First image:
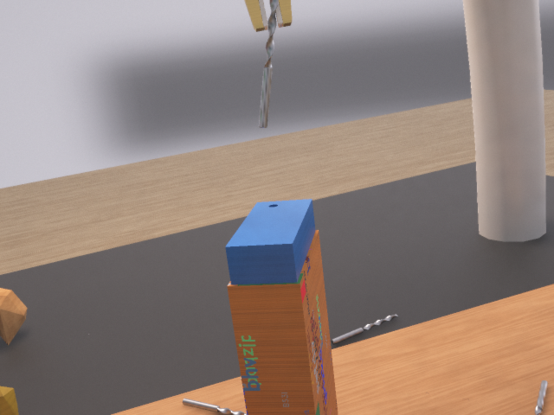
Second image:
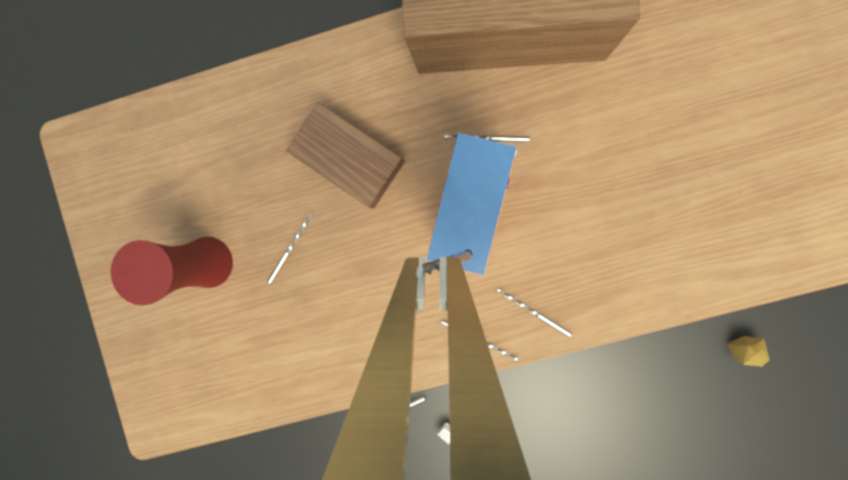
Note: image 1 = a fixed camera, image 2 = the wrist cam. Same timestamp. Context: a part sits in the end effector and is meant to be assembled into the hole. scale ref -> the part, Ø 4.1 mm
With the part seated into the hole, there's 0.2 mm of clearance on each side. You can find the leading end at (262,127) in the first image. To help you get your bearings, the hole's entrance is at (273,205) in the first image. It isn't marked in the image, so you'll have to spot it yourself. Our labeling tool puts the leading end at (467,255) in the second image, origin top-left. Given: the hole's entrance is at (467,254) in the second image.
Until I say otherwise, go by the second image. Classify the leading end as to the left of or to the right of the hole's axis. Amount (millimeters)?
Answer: 0.3 mm right
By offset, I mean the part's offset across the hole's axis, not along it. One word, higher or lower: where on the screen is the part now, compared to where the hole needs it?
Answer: higher
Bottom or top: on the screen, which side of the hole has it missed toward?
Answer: top
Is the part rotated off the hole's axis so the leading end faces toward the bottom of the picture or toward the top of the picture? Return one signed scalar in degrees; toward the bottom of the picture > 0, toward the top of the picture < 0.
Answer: -1
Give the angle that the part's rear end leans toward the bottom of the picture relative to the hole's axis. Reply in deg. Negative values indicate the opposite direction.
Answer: 1
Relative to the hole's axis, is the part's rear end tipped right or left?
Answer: Left
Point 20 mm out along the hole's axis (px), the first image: (268,166)
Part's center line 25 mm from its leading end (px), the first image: (267,73)
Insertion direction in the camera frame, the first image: [0.12, 0.95, 0.28]
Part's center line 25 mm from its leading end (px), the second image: (451,260)
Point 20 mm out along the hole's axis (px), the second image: (467,256)
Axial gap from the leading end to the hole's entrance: 39.3 mm
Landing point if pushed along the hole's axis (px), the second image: (468,250)
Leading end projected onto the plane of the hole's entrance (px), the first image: (272,206)
